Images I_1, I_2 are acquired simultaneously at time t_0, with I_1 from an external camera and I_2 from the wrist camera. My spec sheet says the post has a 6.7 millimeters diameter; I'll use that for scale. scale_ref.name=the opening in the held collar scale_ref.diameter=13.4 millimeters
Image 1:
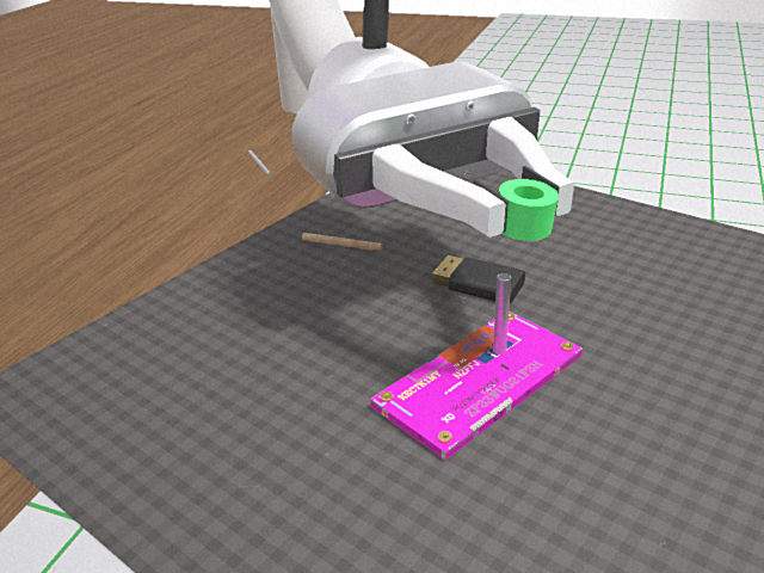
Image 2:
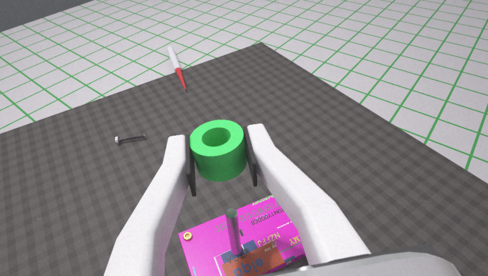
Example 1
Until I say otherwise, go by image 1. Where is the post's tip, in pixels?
(504, 276)
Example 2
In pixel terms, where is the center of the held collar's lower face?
(522, 226)
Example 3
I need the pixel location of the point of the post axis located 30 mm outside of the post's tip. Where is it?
(507, 219)
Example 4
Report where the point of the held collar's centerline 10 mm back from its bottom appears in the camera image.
(526, 206)
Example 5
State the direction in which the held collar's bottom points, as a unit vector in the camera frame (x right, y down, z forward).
[-0.05, 0.83, 0.56]
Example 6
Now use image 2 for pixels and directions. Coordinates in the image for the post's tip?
(231, 212)
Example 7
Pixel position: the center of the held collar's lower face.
(222, 162)
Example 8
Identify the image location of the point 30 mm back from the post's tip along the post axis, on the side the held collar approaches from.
(226, 178)
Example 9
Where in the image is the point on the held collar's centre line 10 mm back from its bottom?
(218, 147)
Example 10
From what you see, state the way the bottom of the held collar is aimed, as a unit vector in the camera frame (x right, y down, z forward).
[0.11, 0.75, 0.65]
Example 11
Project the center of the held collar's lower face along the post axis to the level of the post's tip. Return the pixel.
(227, 198)
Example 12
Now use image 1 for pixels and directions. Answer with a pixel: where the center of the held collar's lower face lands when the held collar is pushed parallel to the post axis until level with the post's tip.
(518, 285)
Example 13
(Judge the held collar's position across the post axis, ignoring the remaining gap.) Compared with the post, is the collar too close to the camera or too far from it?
Too close
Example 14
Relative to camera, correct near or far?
Far
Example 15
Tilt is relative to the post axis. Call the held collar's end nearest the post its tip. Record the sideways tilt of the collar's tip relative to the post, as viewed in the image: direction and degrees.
Left, 5°
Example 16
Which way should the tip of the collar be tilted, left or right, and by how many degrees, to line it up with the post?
Right, 5 degrees
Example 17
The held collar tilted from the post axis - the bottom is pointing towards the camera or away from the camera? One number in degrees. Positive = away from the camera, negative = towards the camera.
1
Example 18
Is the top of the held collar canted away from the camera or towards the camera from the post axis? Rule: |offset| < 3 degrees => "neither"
neither
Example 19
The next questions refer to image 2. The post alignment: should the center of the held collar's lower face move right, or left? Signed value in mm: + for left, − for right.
-1.1
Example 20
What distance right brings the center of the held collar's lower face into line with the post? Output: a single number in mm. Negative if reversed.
1.1
